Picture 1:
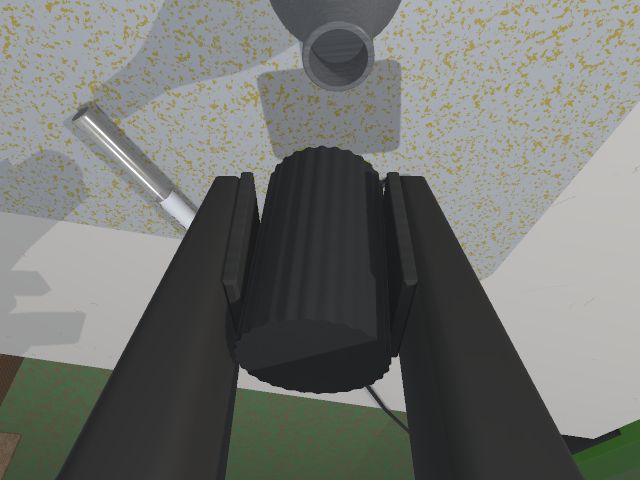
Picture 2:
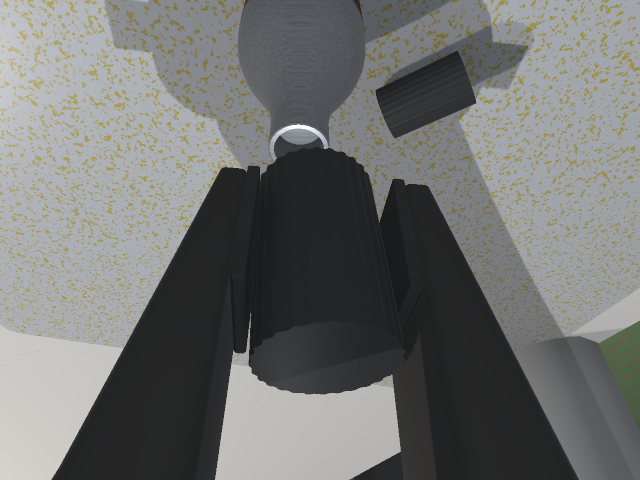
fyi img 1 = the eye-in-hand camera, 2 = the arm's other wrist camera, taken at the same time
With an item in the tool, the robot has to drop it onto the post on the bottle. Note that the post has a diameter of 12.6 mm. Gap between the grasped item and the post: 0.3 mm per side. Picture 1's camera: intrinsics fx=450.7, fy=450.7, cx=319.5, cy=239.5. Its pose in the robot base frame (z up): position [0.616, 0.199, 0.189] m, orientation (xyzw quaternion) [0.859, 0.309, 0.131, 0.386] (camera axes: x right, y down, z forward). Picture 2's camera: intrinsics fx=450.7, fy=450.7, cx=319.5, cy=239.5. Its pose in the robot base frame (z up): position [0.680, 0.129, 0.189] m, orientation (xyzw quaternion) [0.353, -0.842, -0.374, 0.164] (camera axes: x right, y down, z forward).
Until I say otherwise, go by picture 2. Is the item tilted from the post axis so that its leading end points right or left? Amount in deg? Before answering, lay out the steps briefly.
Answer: Leading end at (314, 193)
20 mm back along its center line: (322, 302)
If it were straight, that would be at (315, 301)
The difference has a component of 7.8 px right
At about 7.97 px/mm, that's 7.8 / 7.97 = 1.0 mm
Its tail end leans asin(1.0 / 20) = 3° that way, so its leading end points left
=> left, 3°
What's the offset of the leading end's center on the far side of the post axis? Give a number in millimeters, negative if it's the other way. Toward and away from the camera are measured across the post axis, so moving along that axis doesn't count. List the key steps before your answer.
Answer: Picture 2: leading end at (314, 193), post at (299, 149)
Picture 1: leading end at (325, 192), post at (338, 59)
Let g be the gap along the axis, d the offset away from picture 2's camera, and s the offset to the right in picture 2
s ≈ 2.8 mm
In picture 2 it looks 6.6 mm out along the axis: 0.6 g + 0.8 d - 0.02 s = 6.6
In picture 1 it looks 19.1 mm out along the axis: 0.44 g - 0.9 d + 0.02 s = 19.1
Solving: g = 23.8 mm, d = -9.5 mm
=> -9.5
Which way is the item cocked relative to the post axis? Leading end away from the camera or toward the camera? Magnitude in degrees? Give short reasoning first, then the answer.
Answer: If it were straight, the item would be seen about 42° from end-on
It's seen about 43° from end-on
Its tail end leans 43 - 42 = 1° away from the camera, so its leading end points toward the camera
=> toward, 1°
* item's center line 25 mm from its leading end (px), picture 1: (314, 336)
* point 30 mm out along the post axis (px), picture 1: (341, 169)
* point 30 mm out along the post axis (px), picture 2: (295, 263)
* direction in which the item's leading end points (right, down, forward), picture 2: [-0.06, -0.75, 0.66]
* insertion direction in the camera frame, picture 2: [-0.01, -0.75, 0.67]
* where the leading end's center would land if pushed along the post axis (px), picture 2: (313, 109)
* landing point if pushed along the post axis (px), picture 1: (326, 108)
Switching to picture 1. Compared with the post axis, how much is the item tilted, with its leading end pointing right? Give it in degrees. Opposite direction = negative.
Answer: 3
